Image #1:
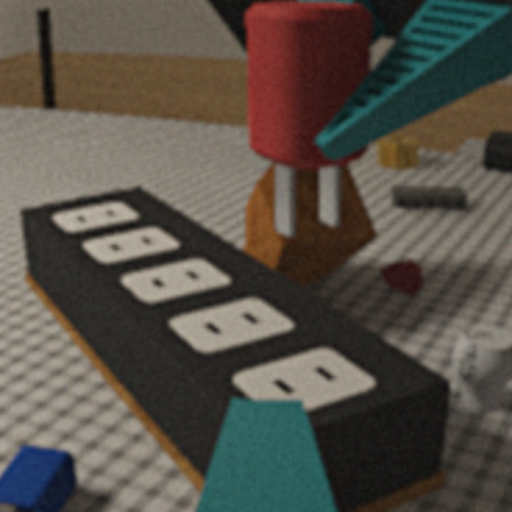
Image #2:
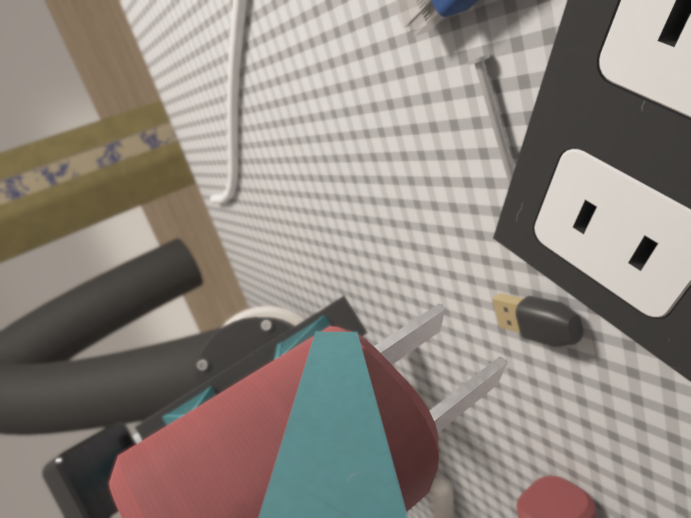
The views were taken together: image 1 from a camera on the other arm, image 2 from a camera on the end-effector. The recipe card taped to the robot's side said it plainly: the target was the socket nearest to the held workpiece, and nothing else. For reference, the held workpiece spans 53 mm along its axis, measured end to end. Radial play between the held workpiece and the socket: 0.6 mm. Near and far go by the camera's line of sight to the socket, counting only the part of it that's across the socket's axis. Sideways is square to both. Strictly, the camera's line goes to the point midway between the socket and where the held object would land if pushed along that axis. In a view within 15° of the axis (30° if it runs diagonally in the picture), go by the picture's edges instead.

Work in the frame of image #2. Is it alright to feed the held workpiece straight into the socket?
Yes. It's lined up and straight, so push it straight in.
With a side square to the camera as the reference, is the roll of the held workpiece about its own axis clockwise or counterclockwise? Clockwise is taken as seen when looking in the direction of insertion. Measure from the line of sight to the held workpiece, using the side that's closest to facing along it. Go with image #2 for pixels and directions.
counterclockwise
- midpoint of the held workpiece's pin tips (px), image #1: (307, 228)
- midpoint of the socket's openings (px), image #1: (304, 380)
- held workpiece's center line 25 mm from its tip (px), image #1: (308, 126)
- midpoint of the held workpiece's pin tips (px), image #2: (469, 341)
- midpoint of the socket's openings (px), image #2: (612, 234)
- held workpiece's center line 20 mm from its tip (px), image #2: (374, 411)
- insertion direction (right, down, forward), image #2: [0.79, -0.43, 0.43]
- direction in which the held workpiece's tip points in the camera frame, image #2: [0.79, -0.43, 0.43]
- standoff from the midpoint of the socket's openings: 41.2 mm
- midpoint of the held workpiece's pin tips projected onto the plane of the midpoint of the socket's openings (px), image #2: (615, 235)
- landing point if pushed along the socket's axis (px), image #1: (305, 379)
